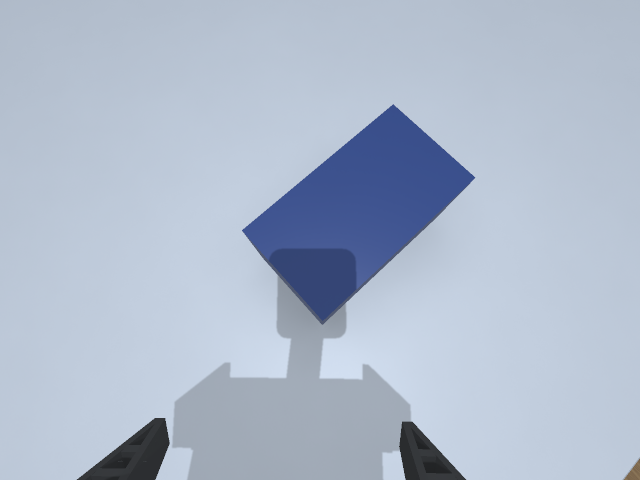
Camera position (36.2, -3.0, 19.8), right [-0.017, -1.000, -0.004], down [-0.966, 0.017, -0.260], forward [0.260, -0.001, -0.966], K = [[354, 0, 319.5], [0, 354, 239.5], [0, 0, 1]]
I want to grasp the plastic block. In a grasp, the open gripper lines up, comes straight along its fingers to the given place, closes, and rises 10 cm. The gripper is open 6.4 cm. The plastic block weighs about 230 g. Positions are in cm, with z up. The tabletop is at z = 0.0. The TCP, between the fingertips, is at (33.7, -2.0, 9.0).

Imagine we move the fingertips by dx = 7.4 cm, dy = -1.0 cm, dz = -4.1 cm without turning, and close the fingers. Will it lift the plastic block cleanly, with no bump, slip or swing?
No.
